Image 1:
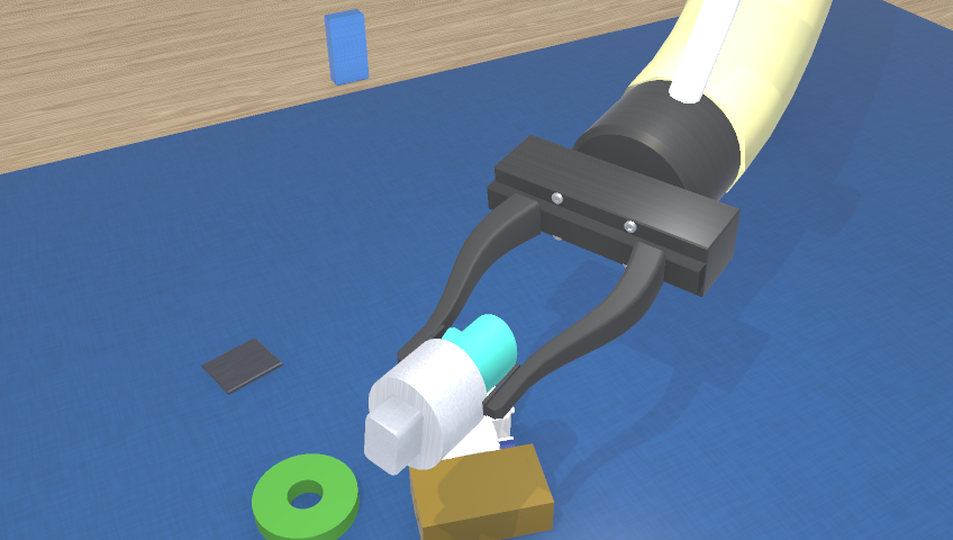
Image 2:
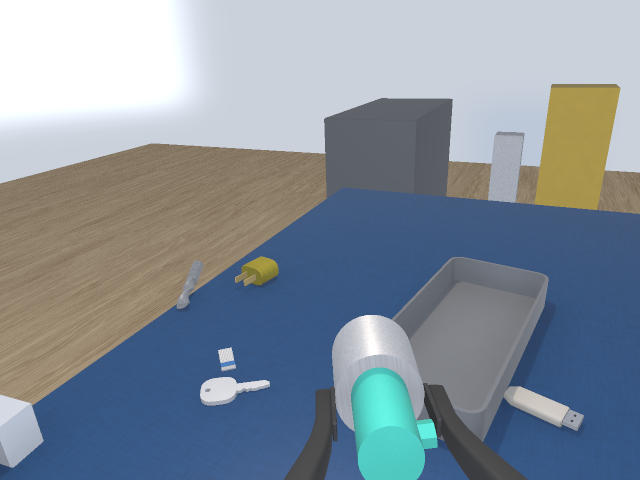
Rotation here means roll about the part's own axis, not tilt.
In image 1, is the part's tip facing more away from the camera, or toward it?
Toward

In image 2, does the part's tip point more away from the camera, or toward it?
Away

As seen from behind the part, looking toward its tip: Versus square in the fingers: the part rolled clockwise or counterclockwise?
Counterclockwise
